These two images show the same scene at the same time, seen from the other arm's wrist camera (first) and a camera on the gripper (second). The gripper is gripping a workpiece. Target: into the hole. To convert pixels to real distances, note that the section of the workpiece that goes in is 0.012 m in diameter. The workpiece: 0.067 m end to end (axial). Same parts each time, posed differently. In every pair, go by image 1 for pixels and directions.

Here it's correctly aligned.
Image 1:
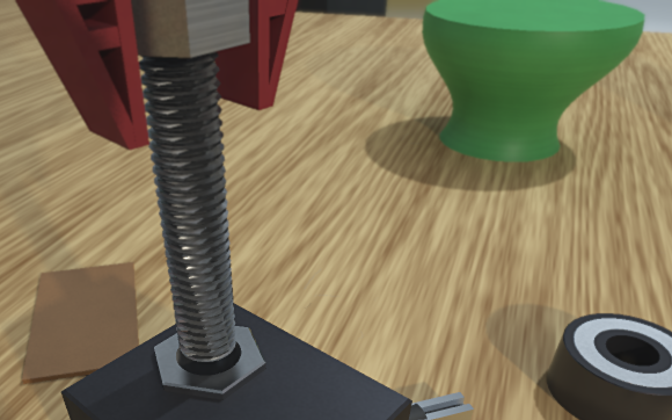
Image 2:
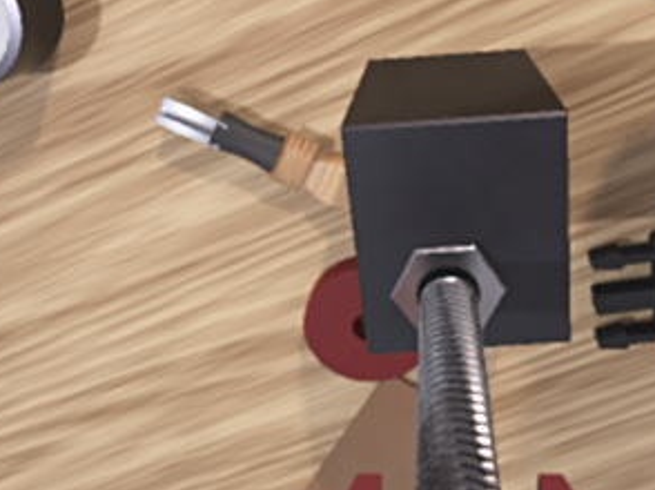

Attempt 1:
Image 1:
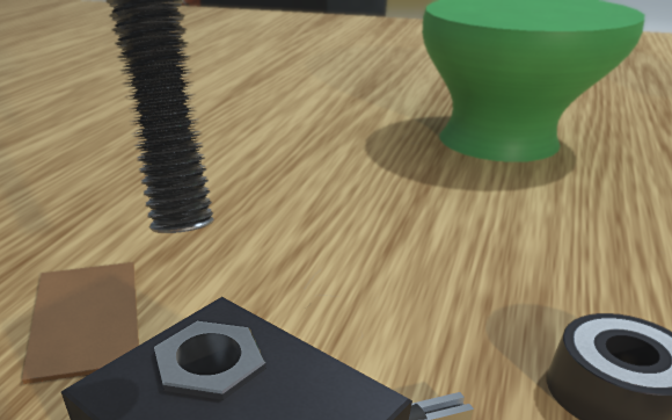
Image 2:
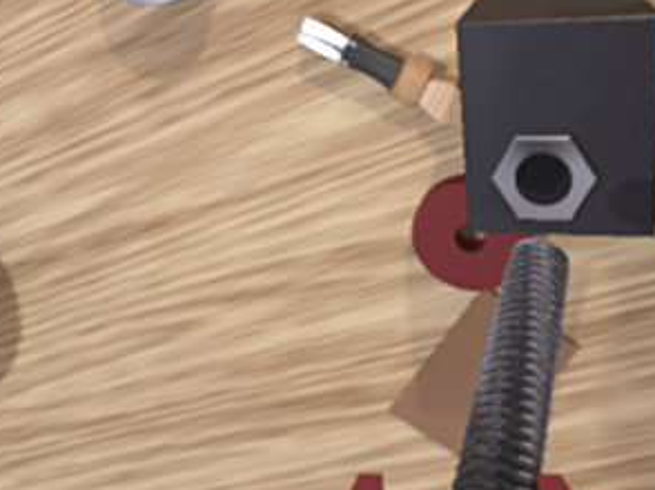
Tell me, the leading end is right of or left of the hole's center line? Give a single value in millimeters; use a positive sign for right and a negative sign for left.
-2.2
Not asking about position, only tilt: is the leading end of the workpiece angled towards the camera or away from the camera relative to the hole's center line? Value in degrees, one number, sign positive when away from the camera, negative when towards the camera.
-15.9
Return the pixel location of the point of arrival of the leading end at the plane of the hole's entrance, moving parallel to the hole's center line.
[196, 342]

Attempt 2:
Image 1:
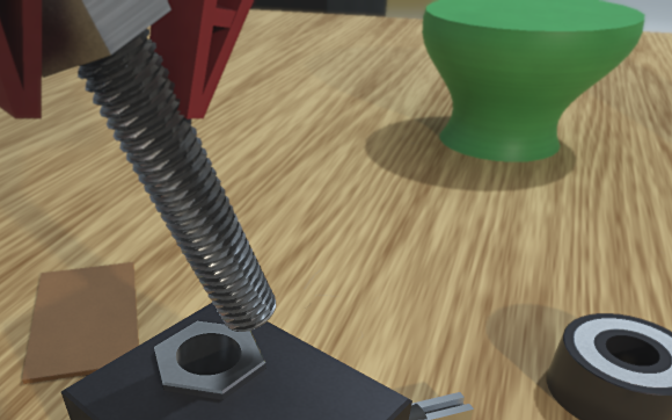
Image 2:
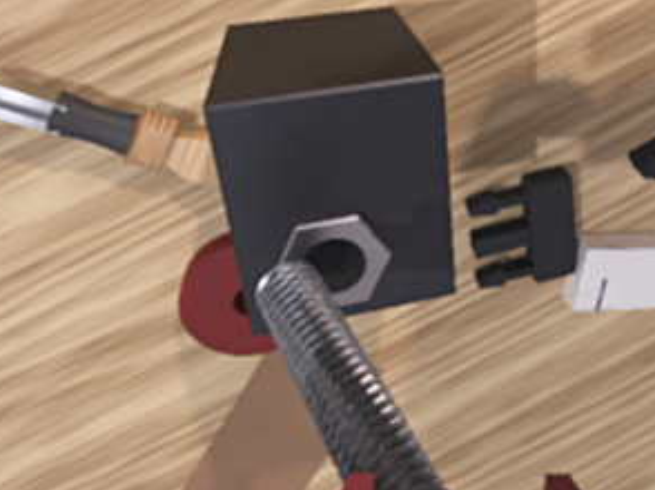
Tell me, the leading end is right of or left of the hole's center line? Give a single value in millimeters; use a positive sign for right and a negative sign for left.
9.2
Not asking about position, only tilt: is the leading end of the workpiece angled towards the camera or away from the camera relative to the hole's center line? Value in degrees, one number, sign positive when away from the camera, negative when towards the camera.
6.1
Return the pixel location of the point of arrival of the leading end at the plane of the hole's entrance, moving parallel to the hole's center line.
[251, 339]

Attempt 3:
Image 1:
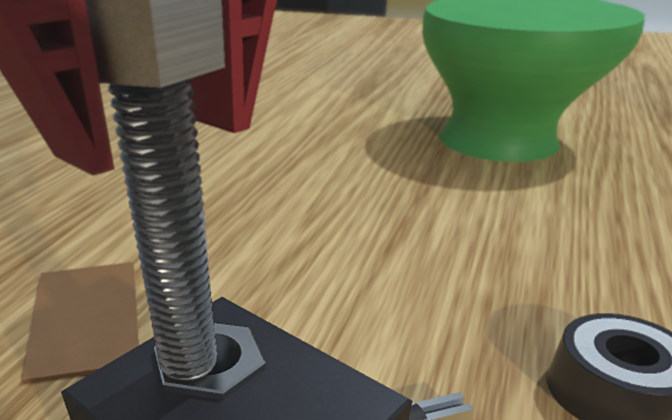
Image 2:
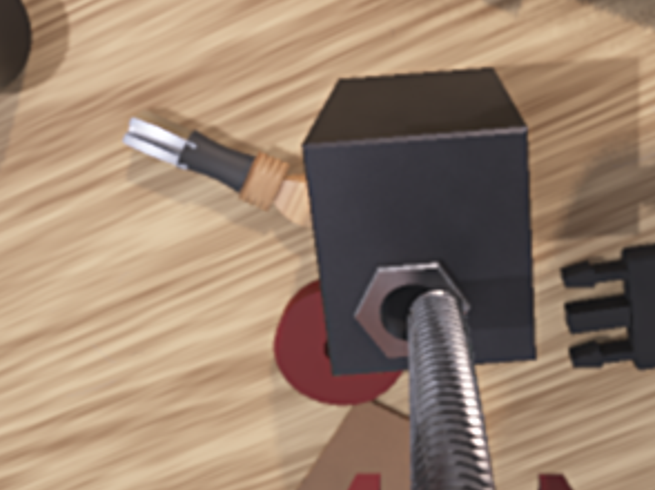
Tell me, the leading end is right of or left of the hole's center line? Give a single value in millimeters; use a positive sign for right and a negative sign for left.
-4.4
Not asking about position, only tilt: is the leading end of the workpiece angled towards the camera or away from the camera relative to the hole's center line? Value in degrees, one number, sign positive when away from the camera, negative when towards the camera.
2.5
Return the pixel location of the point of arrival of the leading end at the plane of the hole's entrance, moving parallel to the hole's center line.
[188, 364]
